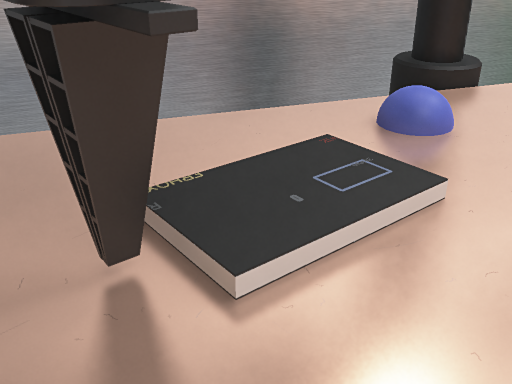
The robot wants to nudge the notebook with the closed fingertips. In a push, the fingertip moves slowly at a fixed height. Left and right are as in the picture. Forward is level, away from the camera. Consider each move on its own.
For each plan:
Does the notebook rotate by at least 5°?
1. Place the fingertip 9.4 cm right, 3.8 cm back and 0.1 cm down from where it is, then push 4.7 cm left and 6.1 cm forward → Yes.
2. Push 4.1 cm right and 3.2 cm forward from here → No.
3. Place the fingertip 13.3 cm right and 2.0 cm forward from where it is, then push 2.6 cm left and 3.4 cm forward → Yes.
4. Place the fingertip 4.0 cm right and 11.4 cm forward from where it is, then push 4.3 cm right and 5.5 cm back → No.
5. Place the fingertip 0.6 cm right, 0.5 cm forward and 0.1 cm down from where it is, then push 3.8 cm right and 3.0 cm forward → No.
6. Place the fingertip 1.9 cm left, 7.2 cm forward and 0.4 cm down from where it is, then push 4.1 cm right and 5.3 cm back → Yes.
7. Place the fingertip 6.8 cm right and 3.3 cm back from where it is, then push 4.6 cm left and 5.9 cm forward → Yes.
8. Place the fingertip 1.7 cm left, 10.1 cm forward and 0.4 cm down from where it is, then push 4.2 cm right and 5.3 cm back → Yes.
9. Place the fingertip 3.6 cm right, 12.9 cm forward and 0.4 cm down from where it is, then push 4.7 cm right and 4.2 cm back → Yes.
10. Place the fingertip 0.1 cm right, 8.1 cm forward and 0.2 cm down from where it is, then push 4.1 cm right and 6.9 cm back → Yes.
